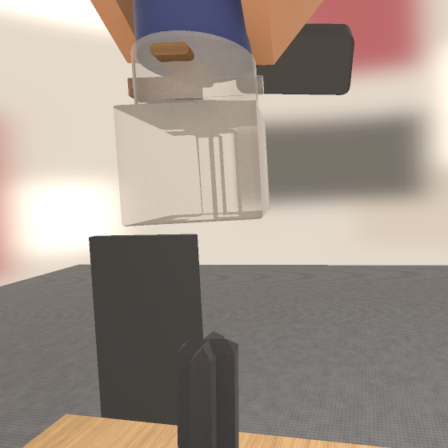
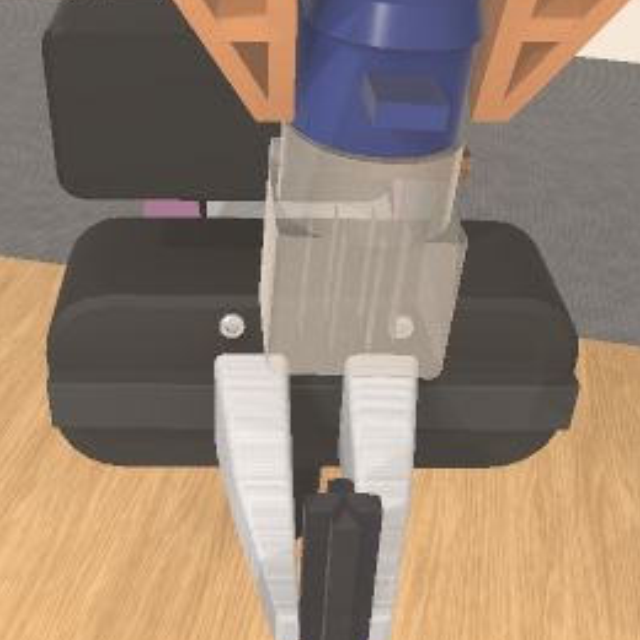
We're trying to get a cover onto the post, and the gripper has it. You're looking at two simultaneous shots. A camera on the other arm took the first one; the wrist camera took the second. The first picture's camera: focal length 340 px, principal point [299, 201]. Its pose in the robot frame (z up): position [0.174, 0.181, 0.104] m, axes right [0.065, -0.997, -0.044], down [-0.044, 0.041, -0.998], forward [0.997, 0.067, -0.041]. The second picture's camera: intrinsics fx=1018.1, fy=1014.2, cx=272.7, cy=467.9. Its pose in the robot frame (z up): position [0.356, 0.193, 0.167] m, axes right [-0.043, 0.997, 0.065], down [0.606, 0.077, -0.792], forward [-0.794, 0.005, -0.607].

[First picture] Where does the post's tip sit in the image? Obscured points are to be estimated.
[208, 338]

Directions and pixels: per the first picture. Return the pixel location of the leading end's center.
[207, 216]

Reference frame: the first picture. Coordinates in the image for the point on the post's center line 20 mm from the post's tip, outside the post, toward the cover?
[207, 239]

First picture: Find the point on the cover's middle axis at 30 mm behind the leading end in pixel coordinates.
[197, 54]

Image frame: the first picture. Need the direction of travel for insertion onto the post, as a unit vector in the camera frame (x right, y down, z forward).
[0.00, 1.00, 0.03]

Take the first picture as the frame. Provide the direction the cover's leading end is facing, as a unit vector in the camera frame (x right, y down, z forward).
[0.05, 1.00, 0.04]

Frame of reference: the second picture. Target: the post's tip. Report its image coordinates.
[344, 493]

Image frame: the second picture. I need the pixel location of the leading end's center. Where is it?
[345, 332]

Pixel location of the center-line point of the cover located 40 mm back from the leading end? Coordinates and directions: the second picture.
[387, 16]

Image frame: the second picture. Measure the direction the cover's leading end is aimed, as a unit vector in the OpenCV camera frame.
[-0.07, 0.79, 0.61]

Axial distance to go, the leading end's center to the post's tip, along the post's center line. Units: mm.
24.9 mm

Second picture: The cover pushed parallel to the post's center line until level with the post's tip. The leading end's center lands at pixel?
[334, 477]

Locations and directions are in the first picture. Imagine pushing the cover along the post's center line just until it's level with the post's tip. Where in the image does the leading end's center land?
[209, 347]

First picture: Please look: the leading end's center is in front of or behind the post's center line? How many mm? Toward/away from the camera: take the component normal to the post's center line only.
In front, 3.9 mm

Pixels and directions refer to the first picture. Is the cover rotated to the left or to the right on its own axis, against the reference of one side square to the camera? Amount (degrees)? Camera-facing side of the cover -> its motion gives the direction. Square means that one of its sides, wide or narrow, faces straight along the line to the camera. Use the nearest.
Left, 13.6°

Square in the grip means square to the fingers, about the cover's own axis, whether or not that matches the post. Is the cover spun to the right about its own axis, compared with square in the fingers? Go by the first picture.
Yes

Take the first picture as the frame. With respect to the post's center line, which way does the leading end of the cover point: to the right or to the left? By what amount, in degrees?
Right, 3.0°

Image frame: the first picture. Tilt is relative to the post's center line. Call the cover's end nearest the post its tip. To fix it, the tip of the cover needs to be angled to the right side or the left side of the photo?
It needs to be angled to the left side.

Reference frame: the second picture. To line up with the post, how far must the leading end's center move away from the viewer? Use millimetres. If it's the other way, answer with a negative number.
-3.6

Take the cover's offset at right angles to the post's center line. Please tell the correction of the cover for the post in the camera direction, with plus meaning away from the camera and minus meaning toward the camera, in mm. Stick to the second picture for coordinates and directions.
-3.6 mm
